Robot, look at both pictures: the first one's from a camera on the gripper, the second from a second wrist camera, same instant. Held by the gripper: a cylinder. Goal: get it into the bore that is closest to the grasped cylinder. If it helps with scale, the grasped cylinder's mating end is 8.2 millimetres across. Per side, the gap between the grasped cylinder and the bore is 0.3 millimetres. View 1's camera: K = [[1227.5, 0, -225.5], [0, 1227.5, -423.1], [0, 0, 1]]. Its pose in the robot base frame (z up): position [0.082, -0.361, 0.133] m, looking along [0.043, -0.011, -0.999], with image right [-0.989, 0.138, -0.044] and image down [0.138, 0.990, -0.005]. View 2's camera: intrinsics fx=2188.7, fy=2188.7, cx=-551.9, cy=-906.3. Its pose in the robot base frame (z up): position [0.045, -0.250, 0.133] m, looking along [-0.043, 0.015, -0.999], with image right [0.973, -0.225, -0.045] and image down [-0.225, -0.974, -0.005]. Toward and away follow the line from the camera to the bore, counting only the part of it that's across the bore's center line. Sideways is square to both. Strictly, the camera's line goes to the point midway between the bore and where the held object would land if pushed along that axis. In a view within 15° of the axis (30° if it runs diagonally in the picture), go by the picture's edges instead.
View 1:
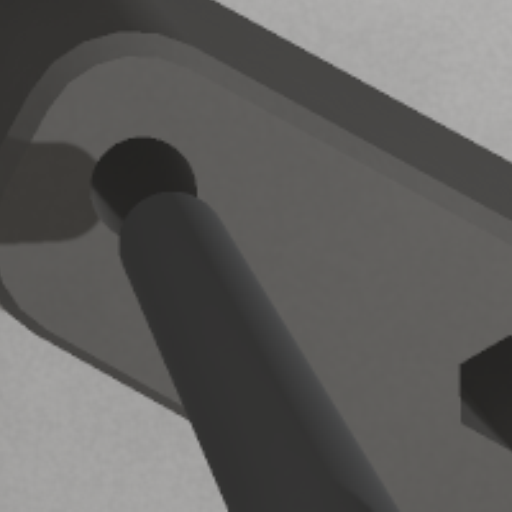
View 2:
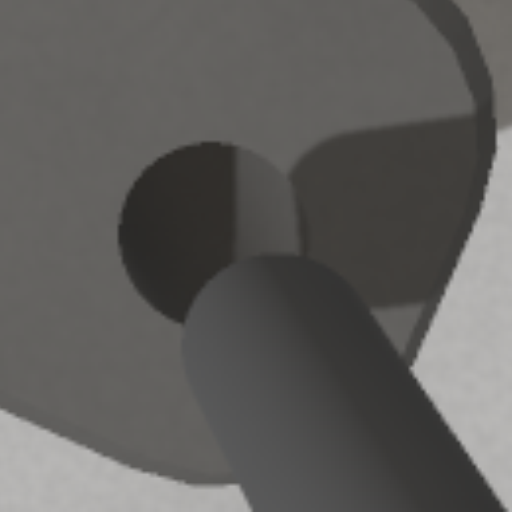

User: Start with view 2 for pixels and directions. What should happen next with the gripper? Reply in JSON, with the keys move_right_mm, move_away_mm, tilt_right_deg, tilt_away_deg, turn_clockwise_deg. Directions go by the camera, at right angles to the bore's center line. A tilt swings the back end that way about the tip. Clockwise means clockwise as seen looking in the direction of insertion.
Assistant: {"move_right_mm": 0.0, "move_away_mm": -0.2, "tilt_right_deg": 0, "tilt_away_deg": 0, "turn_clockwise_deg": 0}
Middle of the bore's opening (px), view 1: (143, 189)
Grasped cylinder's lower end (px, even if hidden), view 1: (169, 238)
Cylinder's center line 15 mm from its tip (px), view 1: (234, 363)
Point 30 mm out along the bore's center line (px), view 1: (276, 444)
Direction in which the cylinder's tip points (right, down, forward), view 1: [0.04, 0.01, 1.00]
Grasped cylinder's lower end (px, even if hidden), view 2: (271, 336)
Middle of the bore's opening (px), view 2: (213, 236)
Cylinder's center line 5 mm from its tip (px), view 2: (312, 406)
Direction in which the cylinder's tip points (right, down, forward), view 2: [0.04, 0.01, 1.00]
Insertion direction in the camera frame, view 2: [0.05, 0.01, 1.00]
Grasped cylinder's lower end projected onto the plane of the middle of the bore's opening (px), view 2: (215, 240)
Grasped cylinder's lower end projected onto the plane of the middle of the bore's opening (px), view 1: (142, 187)
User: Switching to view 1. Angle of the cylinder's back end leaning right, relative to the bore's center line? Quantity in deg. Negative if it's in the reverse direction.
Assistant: 0
